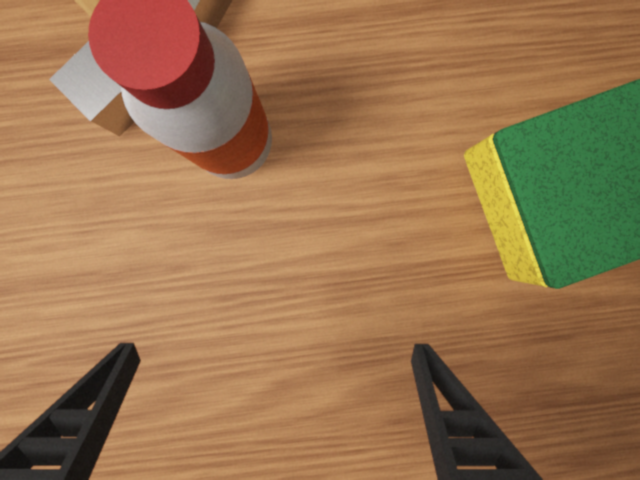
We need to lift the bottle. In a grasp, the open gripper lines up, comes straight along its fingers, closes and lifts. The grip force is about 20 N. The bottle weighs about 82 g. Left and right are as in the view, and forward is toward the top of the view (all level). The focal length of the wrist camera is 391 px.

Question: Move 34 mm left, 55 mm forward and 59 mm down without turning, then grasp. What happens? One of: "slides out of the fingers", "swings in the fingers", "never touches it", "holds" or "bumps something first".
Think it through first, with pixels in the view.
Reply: Open fingertips: (120, 169) and (289, 170)
Their height above the table: 46 mm
Way in: clear.
Between the pads: nothing. They close 1 mm to the side of it.
Answer: never touches it
